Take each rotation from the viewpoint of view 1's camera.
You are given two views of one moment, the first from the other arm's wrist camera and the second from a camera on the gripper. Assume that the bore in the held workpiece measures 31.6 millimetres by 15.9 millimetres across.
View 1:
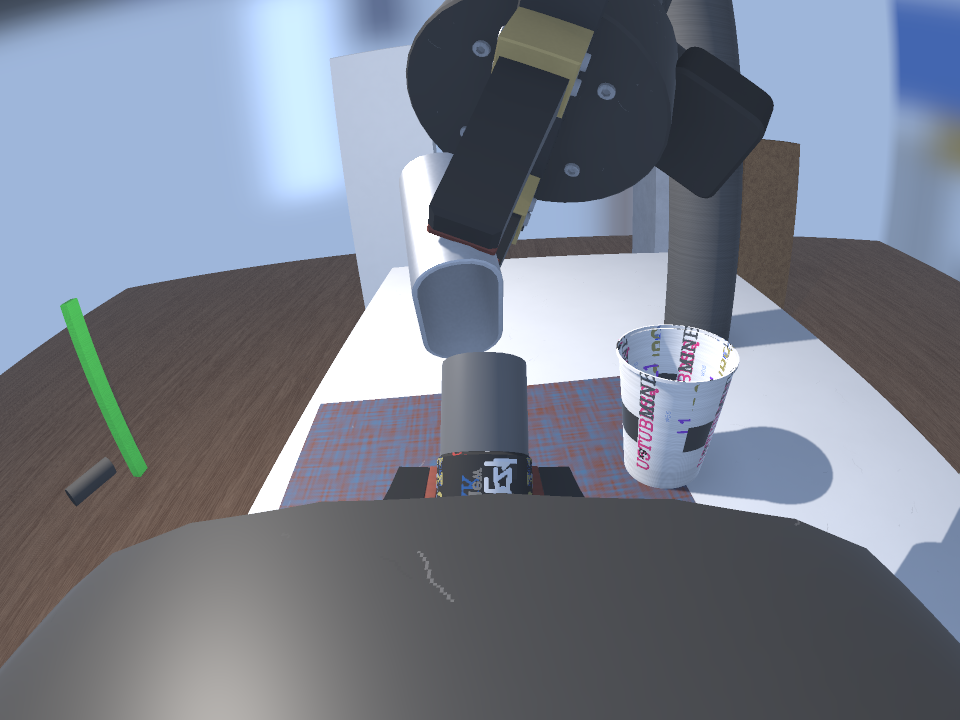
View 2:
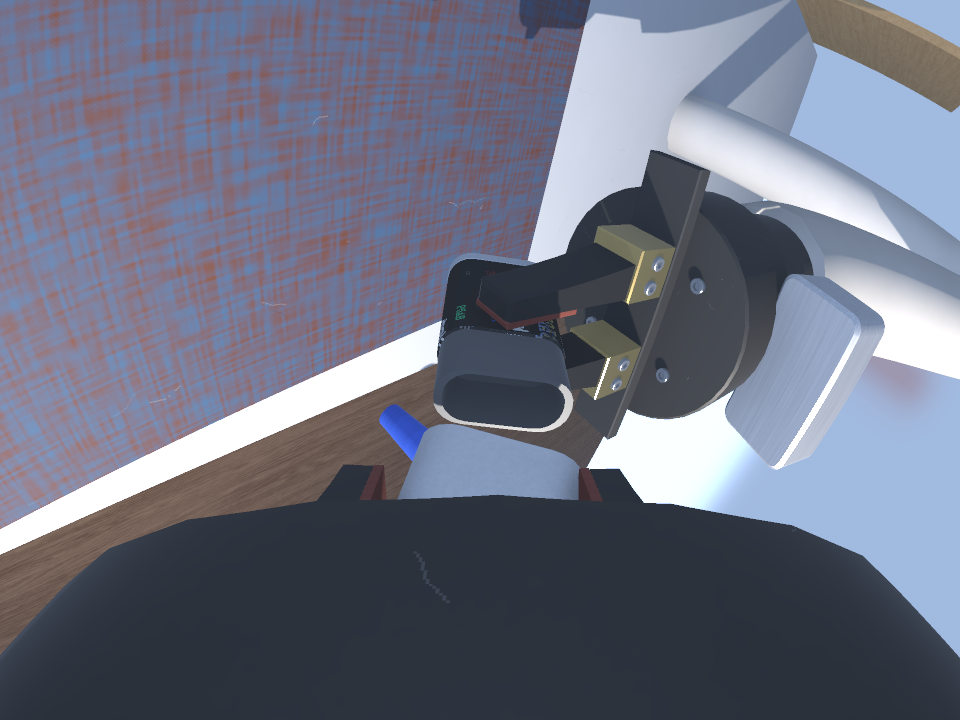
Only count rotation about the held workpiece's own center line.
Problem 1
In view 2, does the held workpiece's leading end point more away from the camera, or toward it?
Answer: away
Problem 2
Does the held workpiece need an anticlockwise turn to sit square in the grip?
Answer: no
